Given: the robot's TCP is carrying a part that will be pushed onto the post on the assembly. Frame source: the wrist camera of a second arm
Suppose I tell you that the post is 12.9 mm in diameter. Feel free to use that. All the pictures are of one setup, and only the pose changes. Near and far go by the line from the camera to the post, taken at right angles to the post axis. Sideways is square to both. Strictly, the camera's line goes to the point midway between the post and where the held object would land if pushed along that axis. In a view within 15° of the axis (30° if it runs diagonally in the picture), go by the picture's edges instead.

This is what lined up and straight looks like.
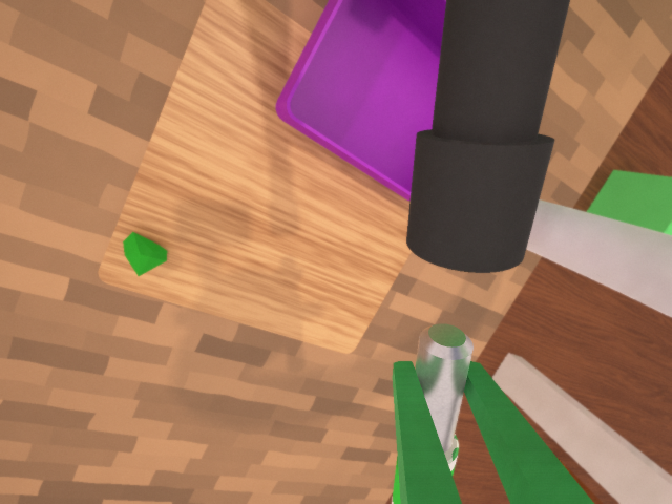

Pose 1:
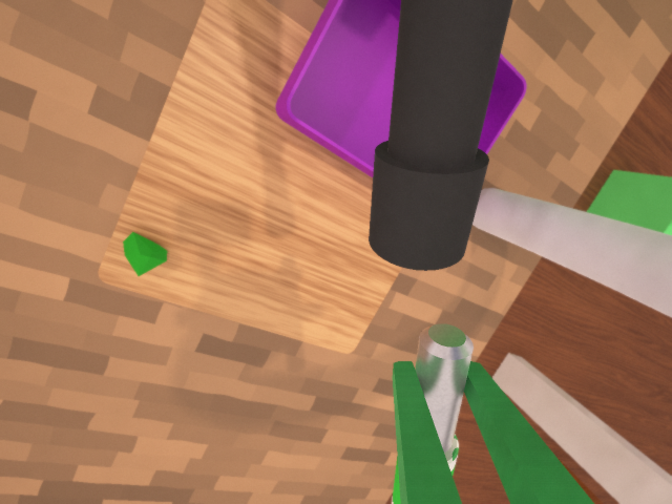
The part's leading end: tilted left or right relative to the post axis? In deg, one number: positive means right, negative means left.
-3

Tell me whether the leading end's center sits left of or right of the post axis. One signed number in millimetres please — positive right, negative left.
-10.4

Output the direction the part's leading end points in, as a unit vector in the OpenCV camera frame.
[-0.01, 0.82, 0.57]

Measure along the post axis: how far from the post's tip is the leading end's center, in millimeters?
19.4 mm
